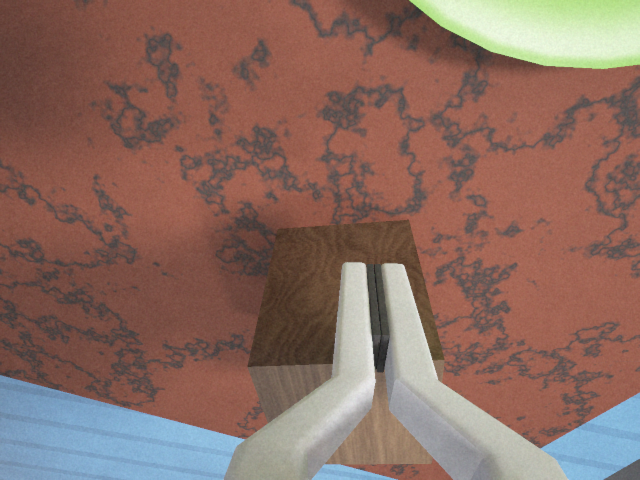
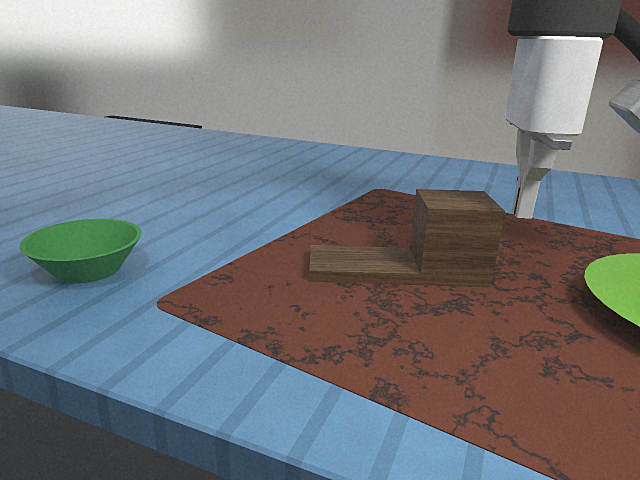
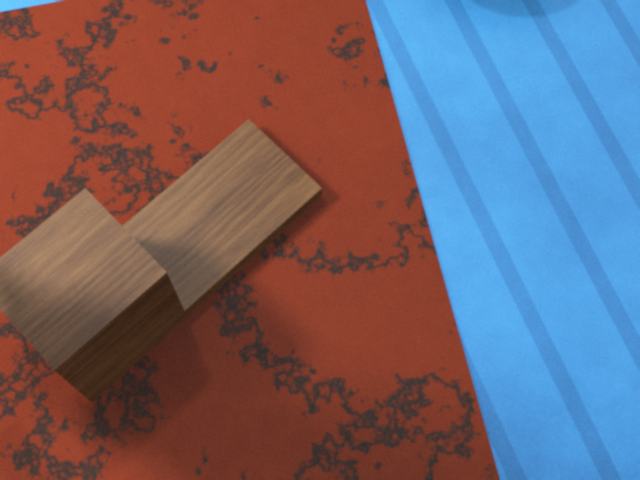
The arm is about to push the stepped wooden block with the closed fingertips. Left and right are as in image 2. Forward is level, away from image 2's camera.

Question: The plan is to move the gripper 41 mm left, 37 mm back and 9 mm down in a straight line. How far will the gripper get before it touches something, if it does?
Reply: About 19 mm
